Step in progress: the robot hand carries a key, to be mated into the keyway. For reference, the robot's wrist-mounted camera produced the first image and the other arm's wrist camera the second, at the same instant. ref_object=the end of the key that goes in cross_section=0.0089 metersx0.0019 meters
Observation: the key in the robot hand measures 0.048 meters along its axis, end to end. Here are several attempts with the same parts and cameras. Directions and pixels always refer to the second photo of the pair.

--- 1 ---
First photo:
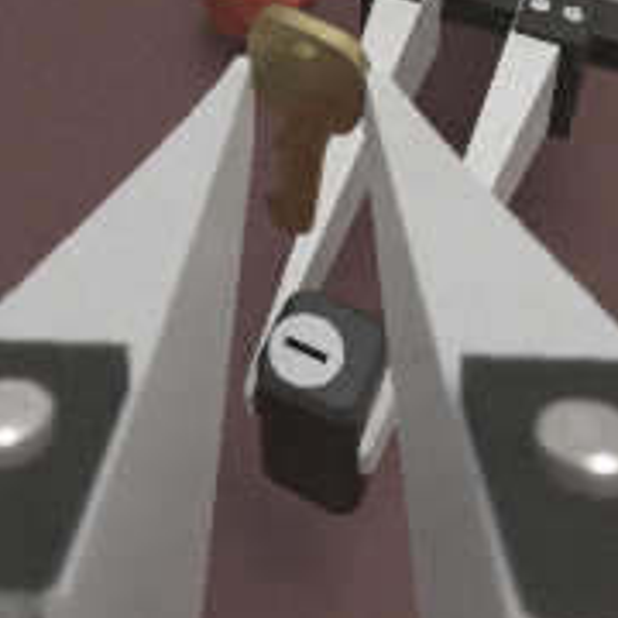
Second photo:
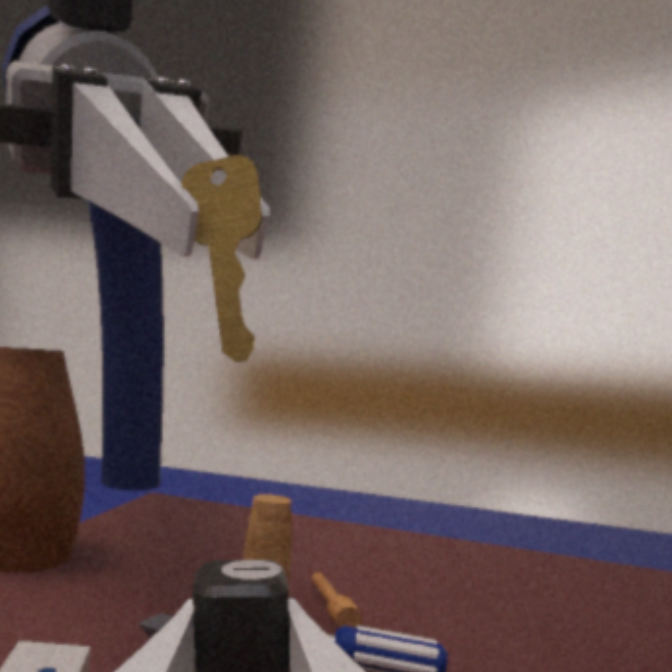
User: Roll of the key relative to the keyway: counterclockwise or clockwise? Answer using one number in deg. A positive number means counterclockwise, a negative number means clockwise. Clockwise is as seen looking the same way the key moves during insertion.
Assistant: -5

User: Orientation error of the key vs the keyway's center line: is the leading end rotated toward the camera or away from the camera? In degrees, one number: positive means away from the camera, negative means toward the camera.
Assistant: 1

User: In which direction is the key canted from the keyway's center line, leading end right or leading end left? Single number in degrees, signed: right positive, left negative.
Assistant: 6
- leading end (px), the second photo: (241, 361)
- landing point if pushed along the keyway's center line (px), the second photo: (247, 558)
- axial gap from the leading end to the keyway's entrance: 51 mm

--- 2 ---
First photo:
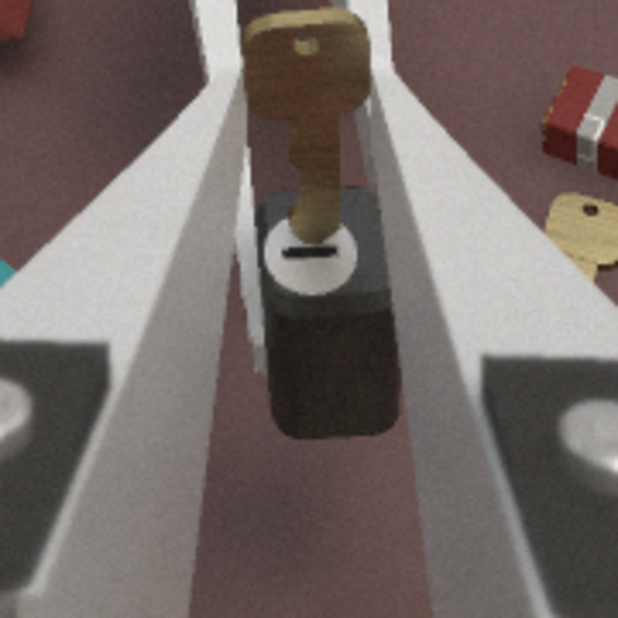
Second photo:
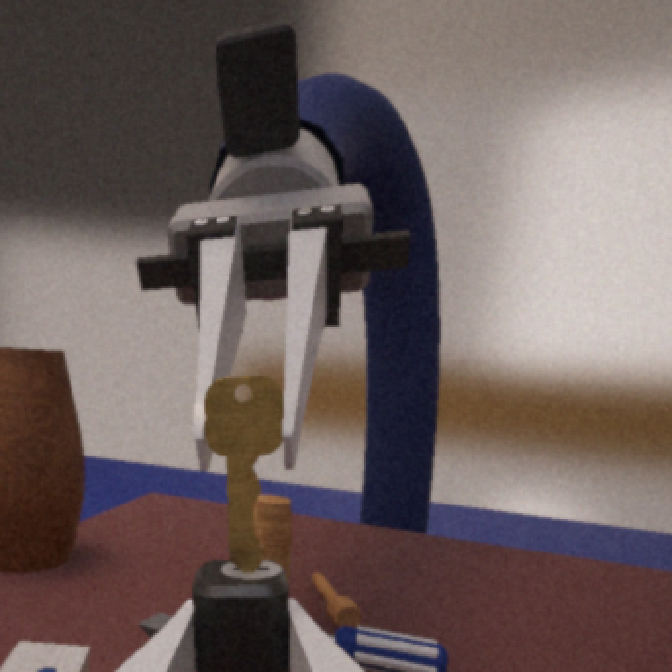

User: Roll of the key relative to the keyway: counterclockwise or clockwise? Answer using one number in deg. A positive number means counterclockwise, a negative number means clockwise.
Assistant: 1

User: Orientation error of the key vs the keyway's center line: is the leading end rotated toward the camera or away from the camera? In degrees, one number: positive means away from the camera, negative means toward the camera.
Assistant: 2

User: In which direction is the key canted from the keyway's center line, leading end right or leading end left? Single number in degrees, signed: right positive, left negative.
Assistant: 0
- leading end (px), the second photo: (248, 571)
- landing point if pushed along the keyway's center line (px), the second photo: (248, 572)
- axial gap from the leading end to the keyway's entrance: 0 mm

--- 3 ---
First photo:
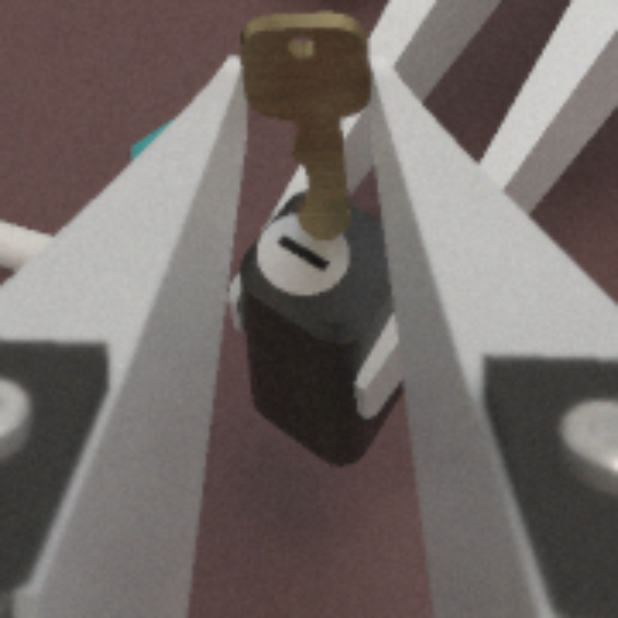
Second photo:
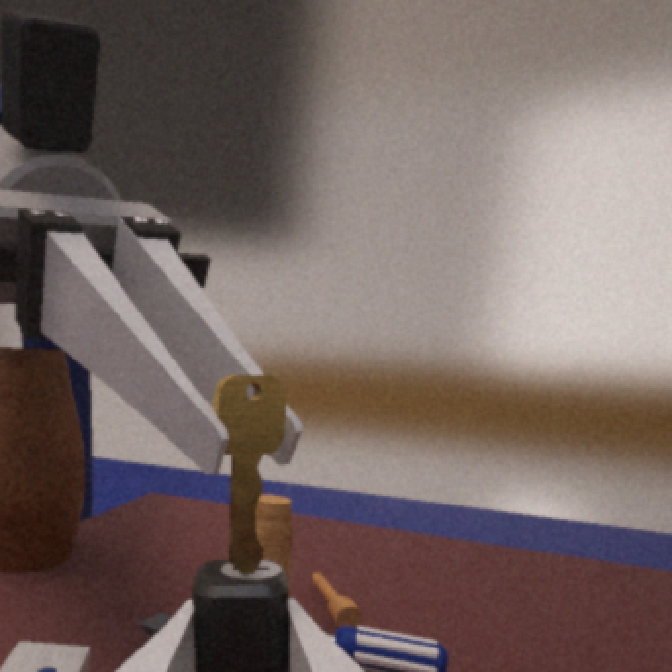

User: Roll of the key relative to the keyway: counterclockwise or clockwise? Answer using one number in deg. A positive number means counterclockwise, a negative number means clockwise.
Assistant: 33

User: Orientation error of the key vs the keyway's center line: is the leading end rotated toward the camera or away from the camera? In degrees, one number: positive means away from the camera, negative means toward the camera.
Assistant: -1

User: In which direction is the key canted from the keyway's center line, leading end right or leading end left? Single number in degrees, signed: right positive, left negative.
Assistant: -3
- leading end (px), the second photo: (246, 573)
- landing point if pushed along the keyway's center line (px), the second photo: (246, 575)
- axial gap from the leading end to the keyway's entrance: 0 mm

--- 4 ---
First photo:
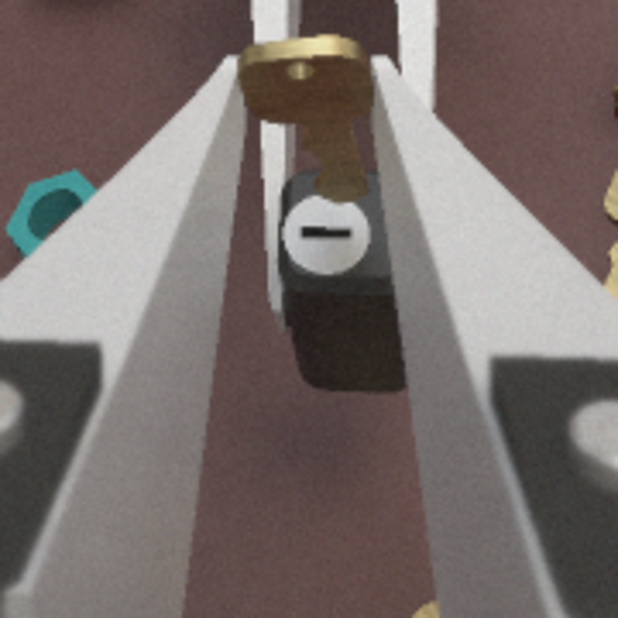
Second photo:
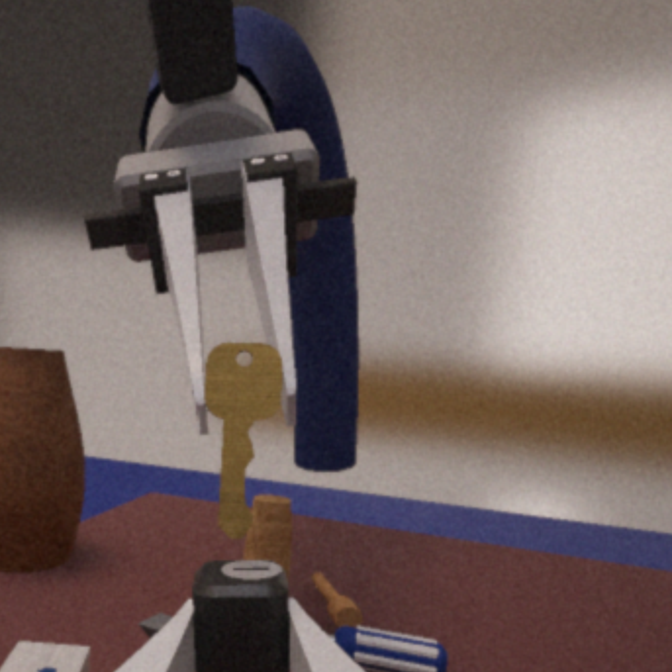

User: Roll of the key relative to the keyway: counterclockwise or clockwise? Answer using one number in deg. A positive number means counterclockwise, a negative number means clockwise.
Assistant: 2

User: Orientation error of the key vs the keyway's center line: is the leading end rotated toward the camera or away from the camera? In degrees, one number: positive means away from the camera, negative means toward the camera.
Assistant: -8

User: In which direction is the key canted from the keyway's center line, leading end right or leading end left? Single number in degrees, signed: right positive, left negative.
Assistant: -4
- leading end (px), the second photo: (235, 537)
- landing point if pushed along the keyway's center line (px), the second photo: (236, 571)
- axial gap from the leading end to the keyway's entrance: 9 mm

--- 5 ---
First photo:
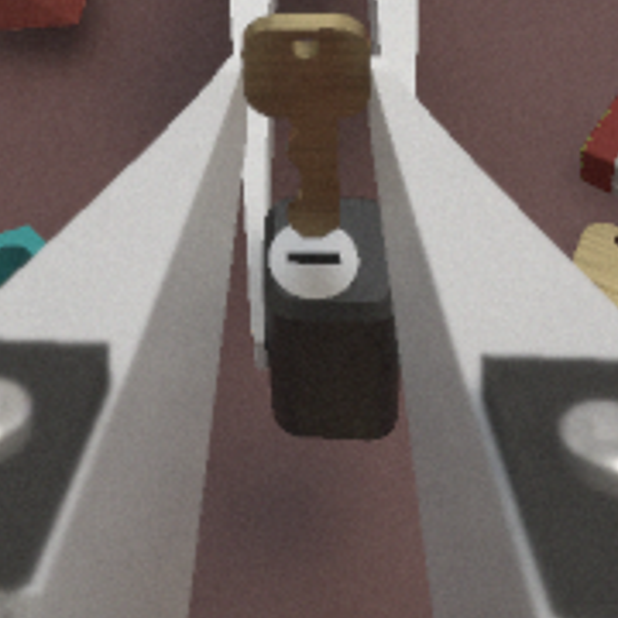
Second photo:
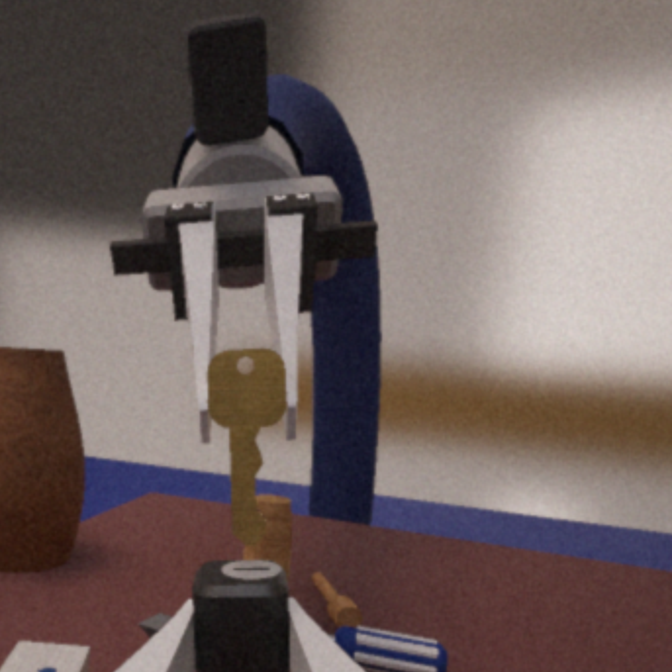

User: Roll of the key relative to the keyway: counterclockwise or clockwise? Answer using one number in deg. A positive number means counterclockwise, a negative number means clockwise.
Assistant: 0

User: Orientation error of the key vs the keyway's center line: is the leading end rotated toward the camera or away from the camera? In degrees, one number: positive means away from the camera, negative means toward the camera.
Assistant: 0

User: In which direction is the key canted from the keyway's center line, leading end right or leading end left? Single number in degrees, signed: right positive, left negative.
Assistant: 0
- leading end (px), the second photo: (250, 544)
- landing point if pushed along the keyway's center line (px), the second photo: (251, 569)
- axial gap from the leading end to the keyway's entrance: 7 mm
